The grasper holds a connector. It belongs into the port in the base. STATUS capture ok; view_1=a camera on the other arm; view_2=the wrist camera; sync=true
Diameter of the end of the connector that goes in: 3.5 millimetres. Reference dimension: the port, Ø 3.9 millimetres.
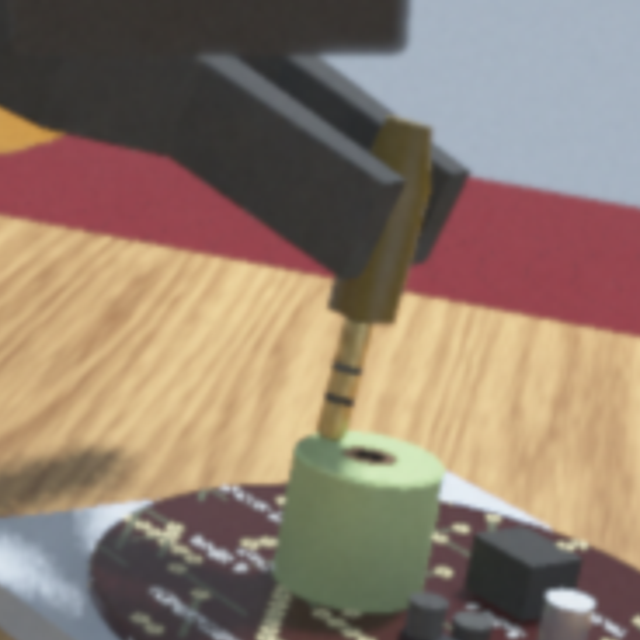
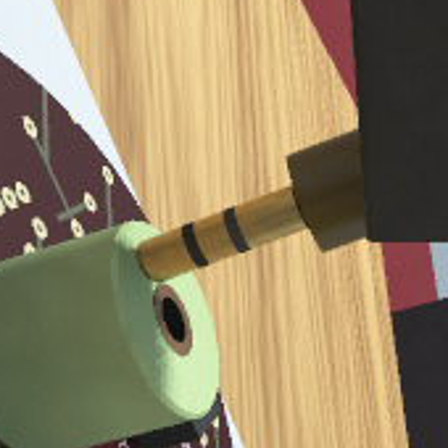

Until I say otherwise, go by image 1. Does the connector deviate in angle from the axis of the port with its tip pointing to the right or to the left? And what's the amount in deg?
left, 4 degrees
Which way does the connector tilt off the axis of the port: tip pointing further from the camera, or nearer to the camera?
nearer
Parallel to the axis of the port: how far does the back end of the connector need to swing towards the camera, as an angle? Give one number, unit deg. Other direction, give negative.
7
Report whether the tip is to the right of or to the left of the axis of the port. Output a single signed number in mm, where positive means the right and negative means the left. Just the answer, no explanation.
-4.7
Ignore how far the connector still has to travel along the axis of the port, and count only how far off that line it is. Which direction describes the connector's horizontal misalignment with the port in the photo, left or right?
Left
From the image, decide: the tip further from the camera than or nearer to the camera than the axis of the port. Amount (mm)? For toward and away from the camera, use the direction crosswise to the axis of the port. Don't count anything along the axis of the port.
further, 2.7 mm
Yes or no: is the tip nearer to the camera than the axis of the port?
no
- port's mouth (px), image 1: (369, 456)
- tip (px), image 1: (329, 438)
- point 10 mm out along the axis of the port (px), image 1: (385, 369)
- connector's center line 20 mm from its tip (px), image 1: (374, 262)
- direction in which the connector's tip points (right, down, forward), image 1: [-0.23, 0.93, 0.27]
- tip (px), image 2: (143, 264)
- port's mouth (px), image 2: (173, 320)
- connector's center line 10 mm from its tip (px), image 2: (259, 221)
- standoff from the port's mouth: 0.3 mm
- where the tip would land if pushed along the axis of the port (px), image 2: (140, 265)
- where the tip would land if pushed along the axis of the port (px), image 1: (328, 441)
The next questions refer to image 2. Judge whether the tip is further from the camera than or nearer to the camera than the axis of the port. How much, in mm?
nearer, 2.5 mm
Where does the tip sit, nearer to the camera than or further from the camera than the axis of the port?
nearer
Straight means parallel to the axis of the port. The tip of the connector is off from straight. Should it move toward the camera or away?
away
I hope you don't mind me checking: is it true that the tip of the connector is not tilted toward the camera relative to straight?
No
